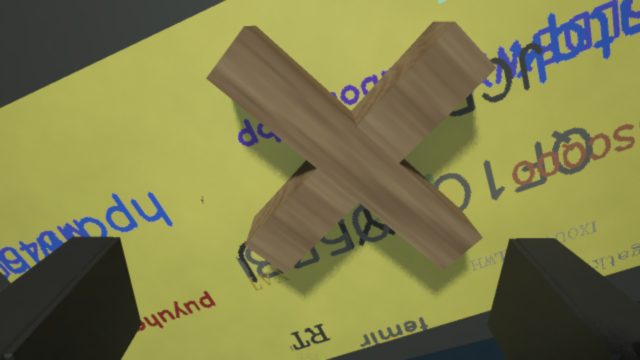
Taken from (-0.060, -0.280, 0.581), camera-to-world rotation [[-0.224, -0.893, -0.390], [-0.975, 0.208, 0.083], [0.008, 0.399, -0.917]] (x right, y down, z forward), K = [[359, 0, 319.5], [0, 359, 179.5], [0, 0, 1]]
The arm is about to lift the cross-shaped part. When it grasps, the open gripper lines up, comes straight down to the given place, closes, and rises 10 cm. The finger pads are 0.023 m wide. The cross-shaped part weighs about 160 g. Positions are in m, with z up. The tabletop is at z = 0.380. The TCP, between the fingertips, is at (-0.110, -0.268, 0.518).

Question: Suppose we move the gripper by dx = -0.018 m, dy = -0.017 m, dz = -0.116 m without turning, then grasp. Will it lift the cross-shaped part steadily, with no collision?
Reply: Yes.
